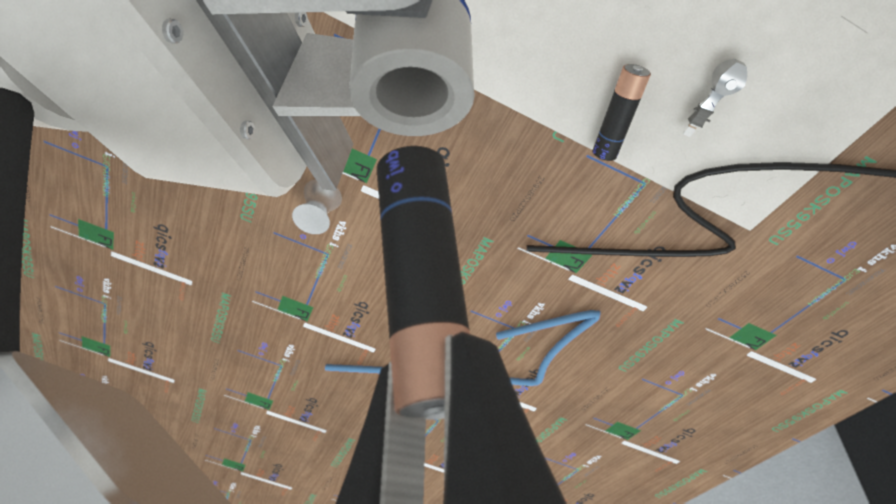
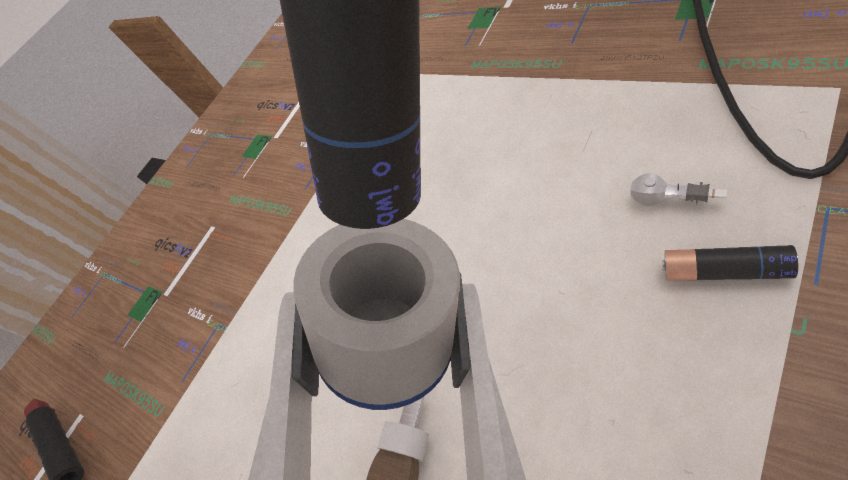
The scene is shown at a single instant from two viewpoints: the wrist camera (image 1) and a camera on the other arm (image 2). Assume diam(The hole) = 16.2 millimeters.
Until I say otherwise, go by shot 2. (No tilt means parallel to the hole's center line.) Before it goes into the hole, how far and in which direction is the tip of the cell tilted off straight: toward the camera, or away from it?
6° toward the camera

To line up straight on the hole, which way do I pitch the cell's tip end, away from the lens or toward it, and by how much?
Away from the lens, 6°

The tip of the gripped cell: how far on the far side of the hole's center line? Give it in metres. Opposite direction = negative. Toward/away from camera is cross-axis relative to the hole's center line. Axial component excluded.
0.0000

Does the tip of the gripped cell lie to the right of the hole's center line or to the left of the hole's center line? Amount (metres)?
0.0000 m
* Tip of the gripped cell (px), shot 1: x=410, y=166
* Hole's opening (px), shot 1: x=412, y=98
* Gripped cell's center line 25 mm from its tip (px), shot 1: x=422, y=274
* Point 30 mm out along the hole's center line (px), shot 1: x=409, y=215
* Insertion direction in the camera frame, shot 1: [-0.01, -0.90, 0.44]
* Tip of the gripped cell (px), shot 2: x=369, y=196
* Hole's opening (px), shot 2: x=377, y=274
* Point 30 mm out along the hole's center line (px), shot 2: x=362, y=127
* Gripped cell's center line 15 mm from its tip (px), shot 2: x=360, y=97
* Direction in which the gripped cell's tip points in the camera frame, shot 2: [0.00, 0.73, 0.68]
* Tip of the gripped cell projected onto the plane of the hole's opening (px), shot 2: x=377, y=274
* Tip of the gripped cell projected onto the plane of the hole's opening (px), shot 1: x=412, y=98

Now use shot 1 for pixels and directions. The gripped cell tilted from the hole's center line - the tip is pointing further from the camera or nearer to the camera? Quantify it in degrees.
2 degrees further

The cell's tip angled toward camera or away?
away
